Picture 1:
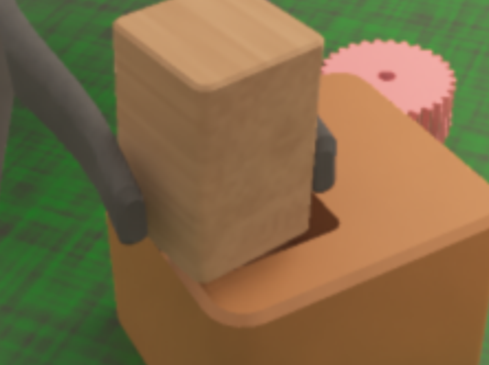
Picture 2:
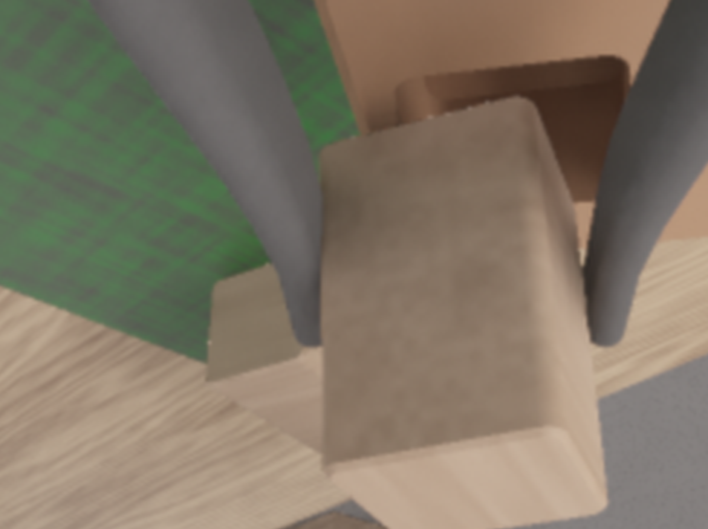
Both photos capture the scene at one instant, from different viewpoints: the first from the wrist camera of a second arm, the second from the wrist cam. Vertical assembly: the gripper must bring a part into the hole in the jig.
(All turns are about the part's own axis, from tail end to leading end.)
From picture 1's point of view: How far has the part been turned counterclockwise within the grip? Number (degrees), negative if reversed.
18
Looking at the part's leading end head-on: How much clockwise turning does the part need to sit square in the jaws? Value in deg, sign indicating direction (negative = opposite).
-18
